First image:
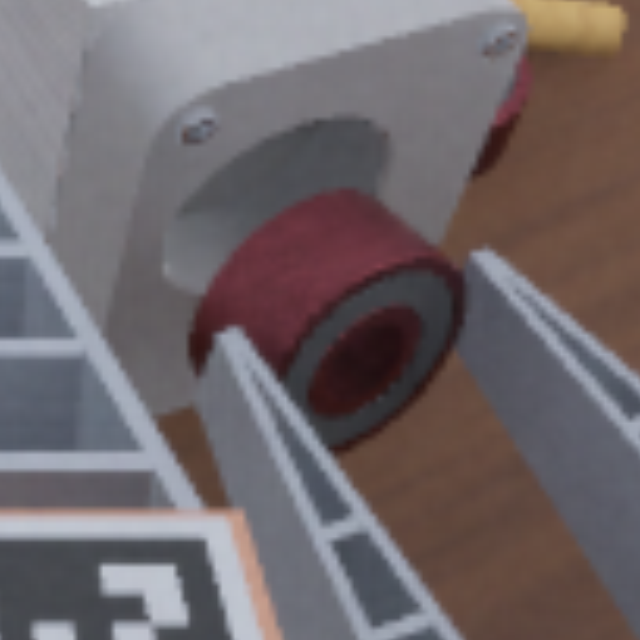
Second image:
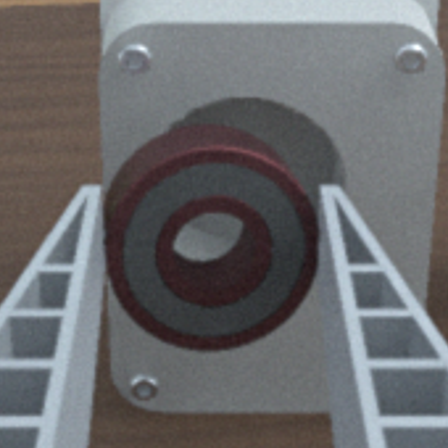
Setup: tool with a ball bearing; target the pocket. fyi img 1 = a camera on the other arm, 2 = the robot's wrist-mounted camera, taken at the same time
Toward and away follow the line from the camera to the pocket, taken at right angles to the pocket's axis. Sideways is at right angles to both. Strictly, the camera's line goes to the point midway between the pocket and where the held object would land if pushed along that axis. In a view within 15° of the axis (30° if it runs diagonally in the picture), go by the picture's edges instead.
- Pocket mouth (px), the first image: (277, 208)
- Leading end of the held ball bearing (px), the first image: (291, 293)
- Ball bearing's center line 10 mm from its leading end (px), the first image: (349, 347)
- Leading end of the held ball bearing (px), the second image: (203, 223)
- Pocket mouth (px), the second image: (243, 193)
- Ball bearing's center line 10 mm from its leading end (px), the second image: (211, 245)
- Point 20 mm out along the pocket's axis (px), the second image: (246, 257)
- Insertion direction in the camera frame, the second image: [0.00, -0.49, 0.87]
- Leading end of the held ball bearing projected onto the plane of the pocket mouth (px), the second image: (204, 184)
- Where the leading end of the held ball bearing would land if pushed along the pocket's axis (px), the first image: (237, 213)
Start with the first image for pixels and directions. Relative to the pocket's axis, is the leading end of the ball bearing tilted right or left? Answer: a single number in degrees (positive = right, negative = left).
-11
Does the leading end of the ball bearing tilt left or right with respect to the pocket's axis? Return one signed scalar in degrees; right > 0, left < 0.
-11
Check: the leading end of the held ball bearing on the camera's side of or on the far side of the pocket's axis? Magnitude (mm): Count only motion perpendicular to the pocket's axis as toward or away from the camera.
Camera's side, 4.4 mm
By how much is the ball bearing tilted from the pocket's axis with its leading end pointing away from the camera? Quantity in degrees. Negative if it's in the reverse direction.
5
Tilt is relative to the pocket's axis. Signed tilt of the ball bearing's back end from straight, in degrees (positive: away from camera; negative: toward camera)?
-5°
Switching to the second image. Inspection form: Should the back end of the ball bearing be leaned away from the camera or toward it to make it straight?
The back end should be leaned 10° away from the camera.
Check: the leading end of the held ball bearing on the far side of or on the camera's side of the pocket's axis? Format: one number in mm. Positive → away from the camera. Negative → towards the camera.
-1.6
